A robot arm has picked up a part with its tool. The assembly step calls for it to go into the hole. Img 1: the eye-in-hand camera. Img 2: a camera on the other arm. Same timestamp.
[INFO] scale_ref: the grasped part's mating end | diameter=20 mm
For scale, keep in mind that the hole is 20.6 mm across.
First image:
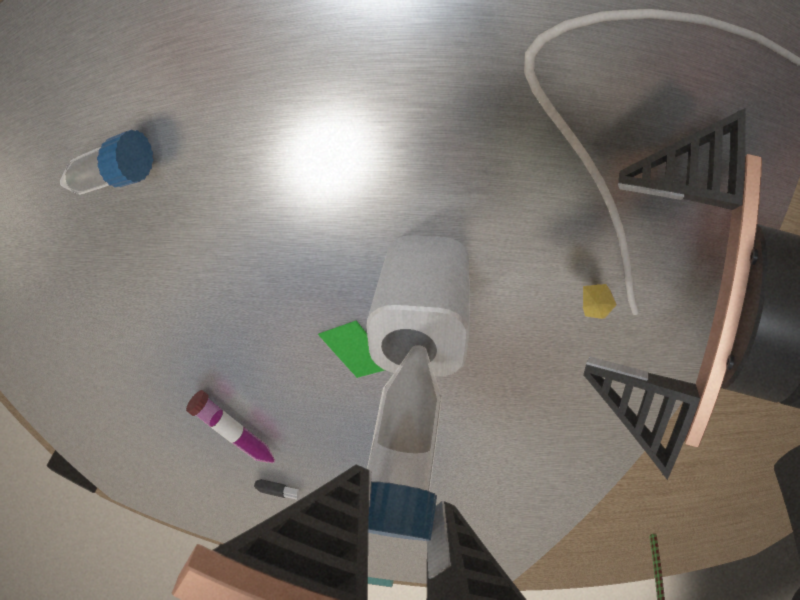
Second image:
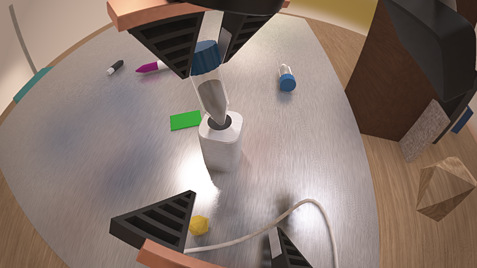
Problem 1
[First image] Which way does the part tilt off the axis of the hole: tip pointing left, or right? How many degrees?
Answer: 1° right

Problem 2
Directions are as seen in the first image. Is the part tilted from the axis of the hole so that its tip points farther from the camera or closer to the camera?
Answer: Closer

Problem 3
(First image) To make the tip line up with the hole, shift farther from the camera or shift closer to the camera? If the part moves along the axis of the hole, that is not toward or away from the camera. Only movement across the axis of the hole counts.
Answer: Farther

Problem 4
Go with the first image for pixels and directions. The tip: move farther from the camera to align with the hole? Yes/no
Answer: Yes
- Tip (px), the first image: (419, 348)
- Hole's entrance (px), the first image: (408, 349)
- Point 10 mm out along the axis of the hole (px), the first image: (405, 369)
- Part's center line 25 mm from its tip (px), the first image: (409, 414)
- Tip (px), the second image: (221, 123)
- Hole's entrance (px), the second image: (219, 121)
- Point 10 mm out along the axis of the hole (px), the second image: (219, 112)
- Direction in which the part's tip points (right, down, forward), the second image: [0.19, 0.70, 0.69]
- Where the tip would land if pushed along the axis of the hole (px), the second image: (221, 125)
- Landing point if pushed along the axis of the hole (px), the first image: (419, 344)
